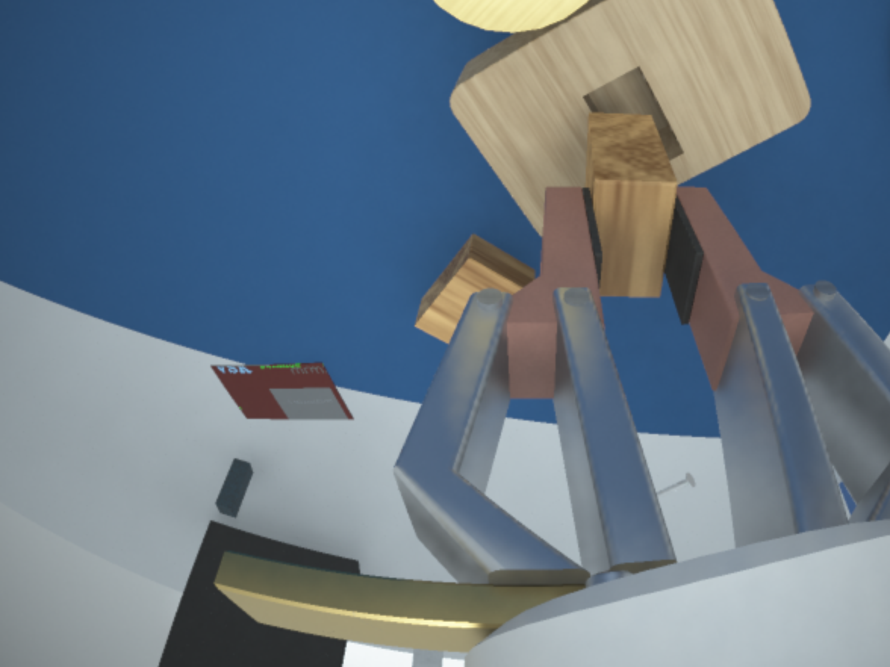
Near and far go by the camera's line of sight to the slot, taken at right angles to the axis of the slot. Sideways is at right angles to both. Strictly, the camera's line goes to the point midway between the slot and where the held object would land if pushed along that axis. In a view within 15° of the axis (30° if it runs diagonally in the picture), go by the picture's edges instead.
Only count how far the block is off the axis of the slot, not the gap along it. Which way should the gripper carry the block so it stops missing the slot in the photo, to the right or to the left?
It should carry it to the right.
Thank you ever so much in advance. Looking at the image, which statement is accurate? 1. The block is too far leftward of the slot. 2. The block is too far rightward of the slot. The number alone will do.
1
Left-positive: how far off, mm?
10.0 mm
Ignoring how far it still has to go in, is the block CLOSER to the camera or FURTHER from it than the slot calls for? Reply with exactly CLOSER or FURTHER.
FURTHER
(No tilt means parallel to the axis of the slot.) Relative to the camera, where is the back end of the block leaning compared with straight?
Toward the camera
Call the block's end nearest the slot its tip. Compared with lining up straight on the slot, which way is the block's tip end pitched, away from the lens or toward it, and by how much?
Away from the lens, 2°
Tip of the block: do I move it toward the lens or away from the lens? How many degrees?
Toward the lens, 2°
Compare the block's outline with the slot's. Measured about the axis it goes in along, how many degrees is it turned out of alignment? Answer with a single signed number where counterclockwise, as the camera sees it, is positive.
-31 degrees
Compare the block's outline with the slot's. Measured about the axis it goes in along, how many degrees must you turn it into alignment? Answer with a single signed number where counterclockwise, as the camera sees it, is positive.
+31 degrees
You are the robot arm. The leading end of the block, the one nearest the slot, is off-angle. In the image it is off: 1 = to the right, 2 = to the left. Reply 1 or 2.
1
